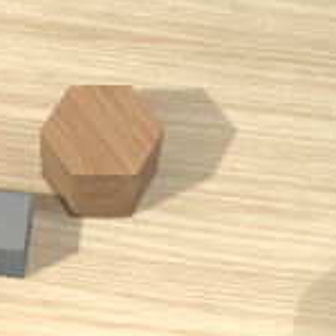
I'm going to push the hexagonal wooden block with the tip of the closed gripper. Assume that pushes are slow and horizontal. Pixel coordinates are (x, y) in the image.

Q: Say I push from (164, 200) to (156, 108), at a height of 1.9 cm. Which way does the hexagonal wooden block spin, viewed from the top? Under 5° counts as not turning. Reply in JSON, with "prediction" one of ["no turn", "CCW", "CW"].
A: {"prediction": "CCW"}
